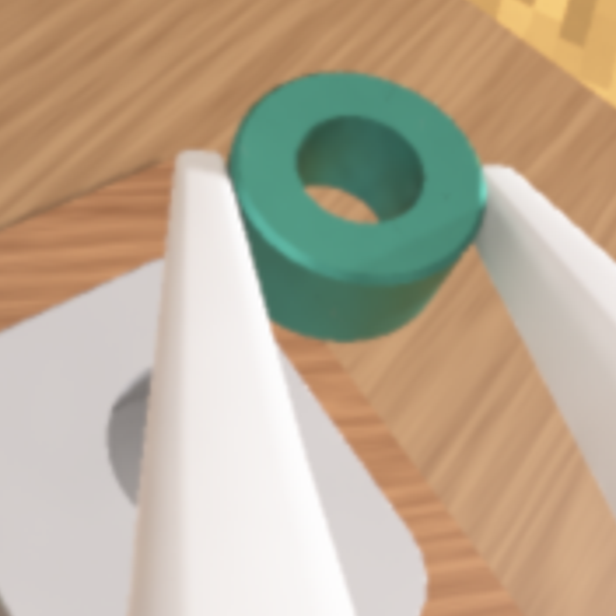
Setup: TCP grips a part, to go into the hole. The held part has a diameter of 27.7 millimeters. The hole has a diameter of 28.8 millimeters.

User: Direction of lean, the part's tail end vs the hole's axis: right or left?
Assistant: left

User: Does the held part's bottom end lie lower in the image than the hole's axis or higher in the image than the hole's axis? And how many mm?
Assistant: 8.5 mm higher

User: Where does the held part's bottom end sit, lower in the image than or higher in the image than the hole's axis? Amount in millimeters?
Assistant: 8.5 mm higher
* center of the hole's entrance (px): [198, 446]
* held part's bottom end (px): [326, 236]
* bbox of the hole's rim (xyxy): [107, 359, 288, 541]
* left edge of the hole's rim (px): [107, 440]
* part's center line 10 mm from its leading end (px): [347, 192]
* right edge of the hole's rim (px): [287, 452]
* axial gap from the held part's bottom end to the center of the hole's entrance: 50.6 mm
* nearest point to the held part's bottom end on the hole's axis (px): [329, 299]
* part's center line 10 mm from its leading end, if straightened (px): [361, 192]
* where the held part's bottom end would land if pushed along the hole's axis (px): [199, 394]
